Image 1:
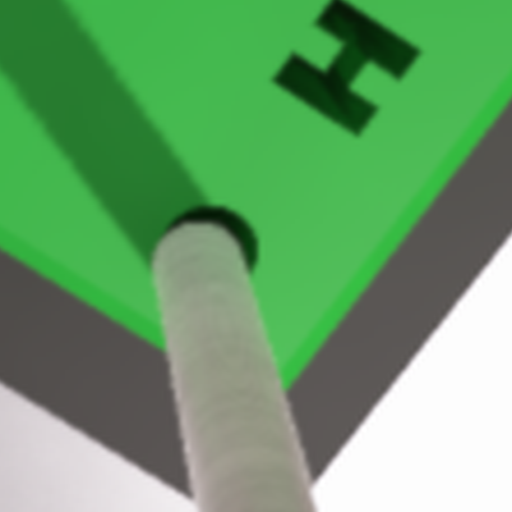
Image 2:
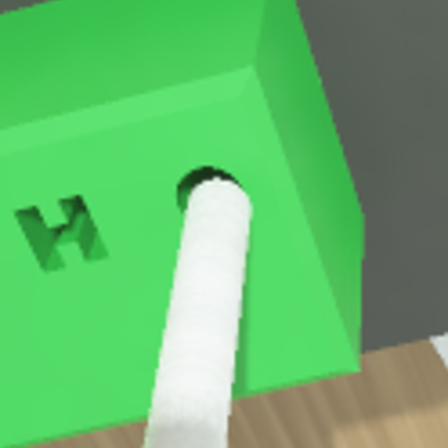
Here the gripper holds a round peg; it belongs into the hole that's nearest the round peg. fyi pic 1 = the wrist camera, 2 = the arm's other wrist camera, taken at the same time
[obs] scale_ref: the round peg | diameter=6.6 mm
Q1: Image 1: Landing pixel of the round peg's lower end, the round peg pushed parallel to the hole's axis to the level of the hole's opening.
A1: (195, 258)
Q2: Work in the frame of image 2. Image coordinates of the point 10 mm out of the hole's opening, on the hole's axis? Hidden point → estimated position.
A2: (201, 242)
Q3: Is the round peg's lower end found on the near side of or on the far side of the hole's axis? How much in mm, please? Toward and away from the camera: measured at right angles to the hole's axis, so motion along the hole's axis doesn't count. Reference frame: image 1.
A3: 0 mm
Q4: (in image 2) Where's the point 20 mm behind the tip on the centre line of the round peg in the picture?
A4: (205, 303)
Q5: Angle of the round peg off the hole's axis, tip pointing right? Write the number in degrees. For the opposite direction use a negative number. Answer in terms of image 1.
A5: 1
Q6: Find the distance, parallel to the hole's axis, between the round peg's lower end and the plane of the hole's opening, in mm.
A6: 2 mm
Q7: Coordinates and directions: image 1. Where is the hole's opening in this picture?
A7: (209, 251)
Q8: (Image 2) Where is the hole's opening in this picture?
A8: (210, 198)
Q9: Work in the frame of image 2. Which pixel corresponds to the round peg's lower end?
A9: (219, 208)
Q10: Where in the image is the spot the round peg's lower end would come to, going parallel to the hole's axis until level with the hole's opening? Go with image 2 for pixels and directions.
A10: (221, 200)
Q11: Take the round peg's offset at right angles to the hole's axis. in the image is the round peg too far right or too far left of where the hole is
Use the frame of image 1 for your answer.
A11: too far left
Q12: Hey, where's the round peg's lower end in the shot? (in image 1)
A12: (197, 265)
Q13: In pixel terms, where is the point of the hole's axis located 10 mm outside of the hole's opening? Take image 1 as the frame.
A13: (223, 293)
